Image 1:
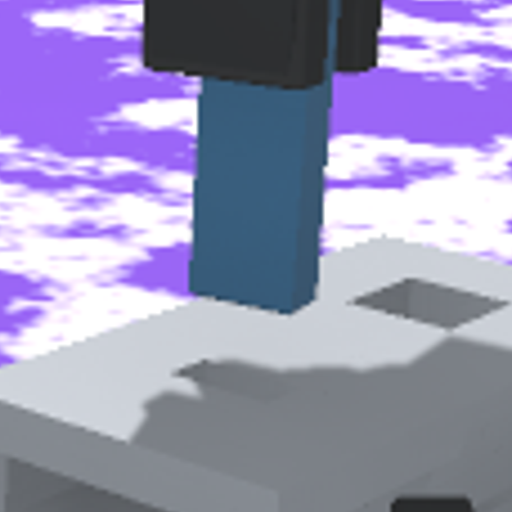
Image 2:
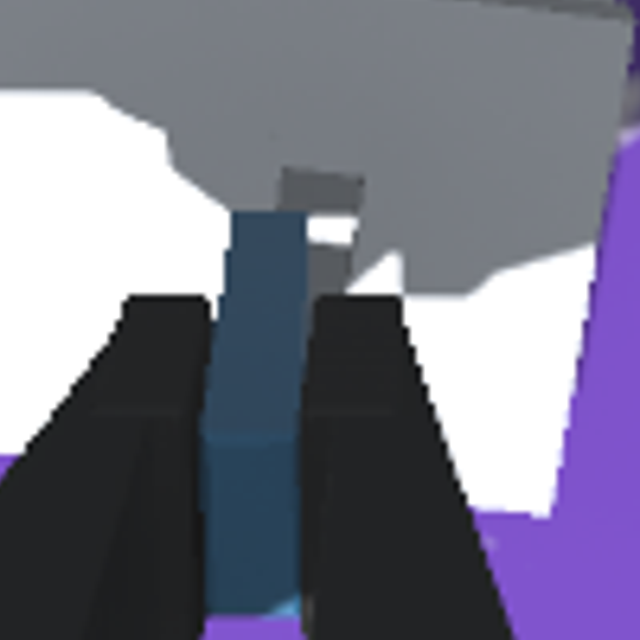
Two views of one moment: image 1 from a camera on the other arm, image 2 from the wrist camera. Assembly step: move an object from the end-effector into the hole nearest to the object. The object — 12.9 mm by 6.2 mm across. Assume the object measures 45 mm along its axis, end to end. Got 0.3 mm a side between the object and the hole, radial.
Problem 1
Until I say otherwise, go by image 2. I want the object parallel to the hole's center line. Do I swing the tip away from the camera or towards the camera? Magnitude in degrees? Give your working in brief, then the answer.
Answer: If it were straight, the object would be seen about 20° from end-on
It's seen about 20° from end-on
Its back end leans 20 - 20 = 0°
So: 0°
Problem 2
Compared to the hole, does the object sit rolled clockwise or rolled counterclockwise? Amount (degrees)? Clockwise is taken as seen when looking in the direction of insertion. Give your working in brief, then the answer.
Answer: Across its tip, its midline runs from (239,287) to (304,286)
Matched to the hole, that would run from (239,282) to (303,290)
So it's rolled about 8° counterclockwise
So: 8° counterclockwise
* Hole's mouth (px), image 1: (235,380)
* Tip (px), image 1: (252,299)
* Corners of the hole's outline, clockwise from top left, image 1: (168,373), (205,359), (302,388), (266,403)
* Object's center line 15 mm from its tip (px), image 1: (260,167)
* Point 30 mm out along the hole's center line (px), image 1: (251,115)
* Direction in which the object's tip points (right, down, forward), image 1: [-0.05, 0.93, 0.37]
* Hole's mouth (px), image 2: (312,249)
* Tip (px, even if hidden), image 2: (271,286)
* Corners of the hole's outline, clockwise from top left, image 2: (281,166), (364,177), (342,330), (261,320)
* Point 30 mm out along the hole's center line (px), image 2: (307,385)
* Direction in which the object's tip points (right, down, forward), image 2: [-0.04, -0.33, 0.94]
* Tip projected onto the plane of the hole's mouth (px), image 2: (274,251)
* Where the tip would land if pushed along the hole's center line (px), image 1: (247,373)
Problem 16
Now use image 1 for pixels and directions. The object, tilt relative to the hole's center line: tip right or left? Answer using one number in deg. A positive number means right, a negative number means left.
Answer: 0
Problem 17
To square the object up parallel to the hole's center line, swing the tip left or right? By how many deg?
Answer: 0°
